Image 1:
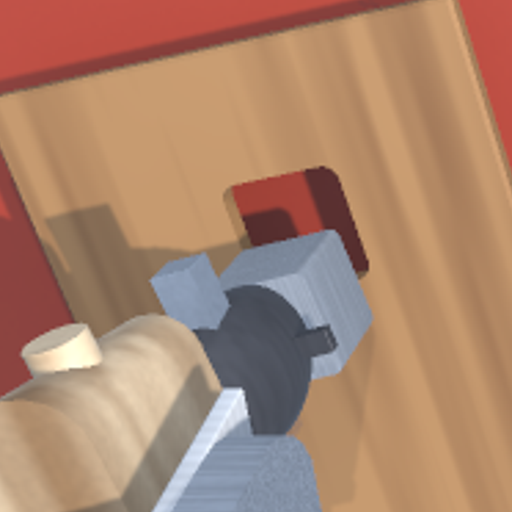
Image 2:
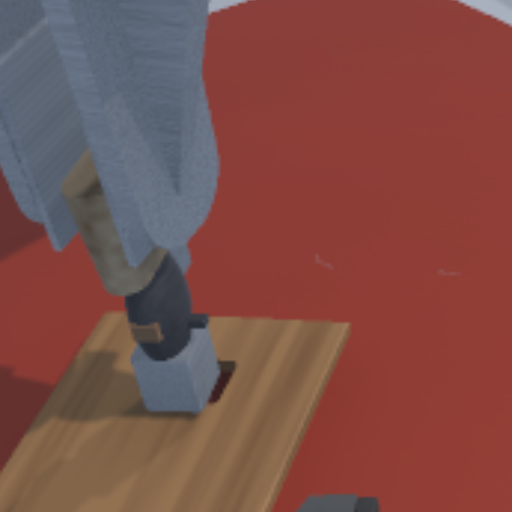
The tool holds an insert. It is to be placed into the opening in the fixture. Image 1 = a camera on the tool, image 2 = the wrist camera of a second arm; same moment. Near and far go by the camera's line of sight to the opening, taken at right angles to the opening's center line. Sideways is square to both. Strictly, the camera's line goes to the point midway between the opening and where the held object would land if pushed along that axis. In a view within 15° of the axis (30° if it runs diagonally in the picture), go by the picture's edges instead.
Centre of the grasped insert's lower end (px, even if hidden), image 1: [308, 285]
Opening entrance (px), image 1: [296, 232]
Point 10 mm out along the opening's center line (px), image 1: [259, 272]
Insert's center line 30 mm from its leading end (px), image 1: [185, 447]
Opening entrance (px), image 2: [195, 380]
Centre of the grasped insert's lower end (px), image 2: [183, 391]
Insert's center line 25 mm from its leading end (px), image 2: [148, 267]
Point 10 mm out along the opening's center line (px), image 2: [183, 332]
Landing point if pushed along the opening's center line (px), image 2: [185, 399]
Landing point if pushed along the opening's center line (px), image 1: [313, 279]
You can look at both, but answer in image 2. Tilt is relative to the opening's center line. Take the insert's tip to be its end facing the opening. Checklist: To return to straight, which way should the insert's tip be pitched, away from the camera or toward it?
The tip should be pitched 2° toward the camera.
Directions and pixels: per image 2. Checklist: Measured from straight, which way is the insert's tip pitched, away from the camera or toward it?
The tip is pitched 2° away from the camera.
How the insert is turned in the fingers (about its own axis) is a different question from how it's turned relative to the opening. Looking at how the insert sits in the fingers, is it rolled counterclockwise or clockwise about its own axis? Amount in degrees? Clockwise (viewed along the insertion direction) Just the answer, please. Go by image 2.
Counterclockwise, 15°
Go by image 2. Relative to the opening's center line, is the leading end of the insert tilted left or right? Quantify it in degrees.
Right, 1°
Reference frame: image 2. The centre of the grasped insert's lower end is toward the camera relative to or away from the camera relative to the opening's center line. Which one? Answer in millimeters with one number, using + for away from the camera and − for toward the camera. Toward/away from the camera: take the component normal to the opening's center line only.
-4.3
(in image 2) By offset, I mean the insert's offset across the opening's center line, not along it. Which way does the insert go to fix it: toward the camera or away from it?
Away from the camera, 4.3 mm.
